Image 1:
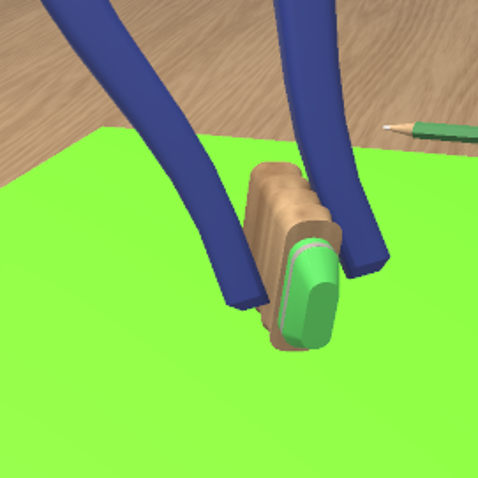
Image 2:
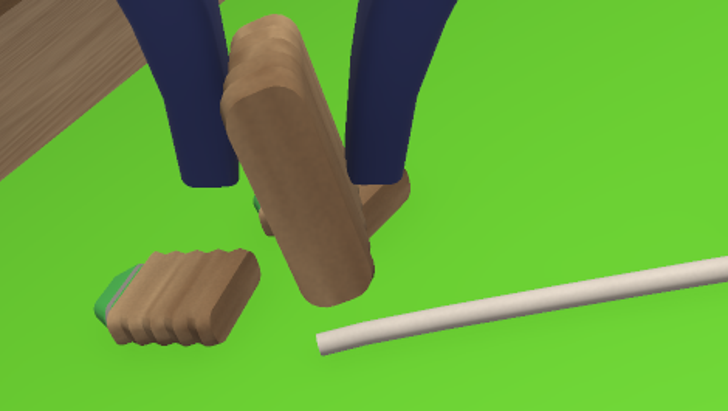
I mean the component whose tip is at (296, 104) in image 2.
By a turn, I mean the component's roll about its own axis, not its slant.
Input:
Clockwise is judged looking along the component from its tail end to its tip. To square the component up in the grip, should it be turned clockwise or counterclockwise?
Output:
Clockwise
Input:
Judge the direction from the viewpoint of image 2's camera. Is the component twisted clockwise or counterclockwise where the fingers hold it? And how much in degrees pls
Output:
Counterclockwise, 21°
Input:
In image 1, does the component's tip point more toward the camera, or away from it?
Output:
Toward
